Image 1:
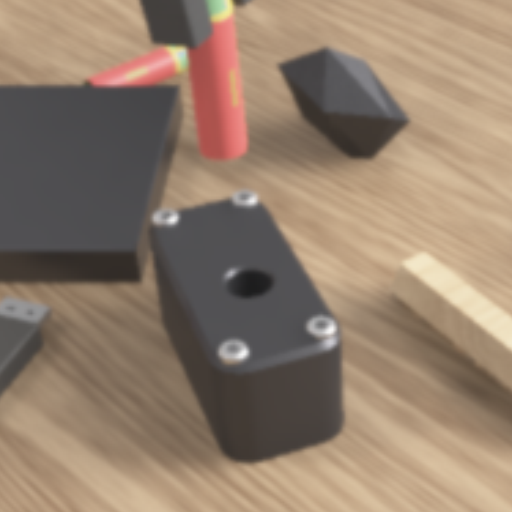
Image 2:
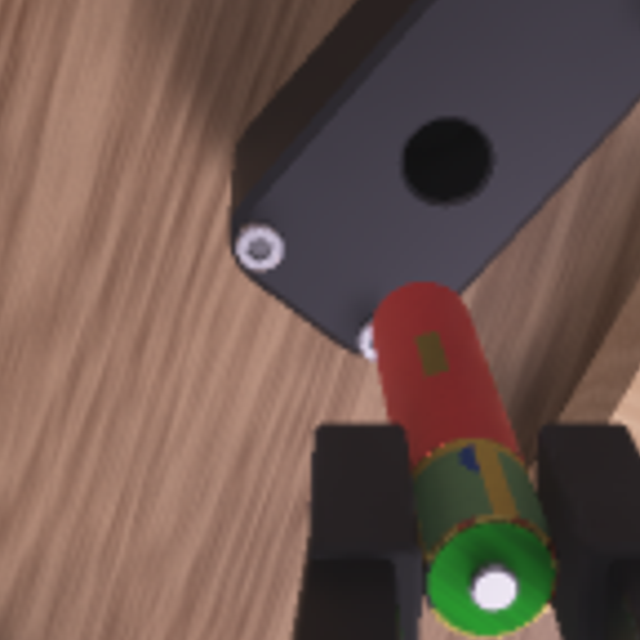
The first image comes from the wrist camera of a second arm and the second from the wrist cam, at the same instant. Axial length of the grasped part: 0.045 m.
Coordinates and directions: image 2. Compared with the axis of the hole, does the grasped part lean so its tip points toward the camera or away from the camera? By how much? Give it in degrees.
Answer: 1° away

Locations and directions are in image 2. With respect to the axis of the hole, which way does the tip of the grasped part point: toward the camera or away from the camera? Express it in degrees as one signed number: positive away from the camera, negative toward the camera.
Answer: 1

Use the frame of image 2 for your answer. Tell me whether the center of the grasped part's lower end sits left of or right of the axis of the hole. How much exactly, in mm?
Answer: 8.7 mm left

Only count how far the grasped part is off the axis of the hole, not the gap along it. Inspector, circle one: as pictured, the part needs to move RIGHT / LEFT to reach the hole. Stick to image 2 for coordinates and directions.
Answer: Right
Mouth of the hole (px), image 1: [248, 281]
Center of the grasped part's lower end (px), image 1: [223, 149]
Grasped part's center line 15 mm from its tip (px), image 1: [215, 88]
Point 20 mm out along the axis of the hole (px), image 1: [242, 215]
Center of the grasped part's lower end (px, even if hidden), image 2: [420, 326]
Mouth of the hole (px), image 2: [447, 161]
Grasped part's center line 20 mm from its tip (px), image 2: [447, 420]
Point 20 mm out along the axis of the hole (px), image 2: [468, 217]
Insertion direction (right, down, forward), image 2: [-0.08, -0.28, 0.96]
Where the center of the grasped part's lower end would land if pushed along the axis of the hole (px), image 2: [385, 179]
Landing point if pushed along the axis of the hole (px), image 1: [239, 303]
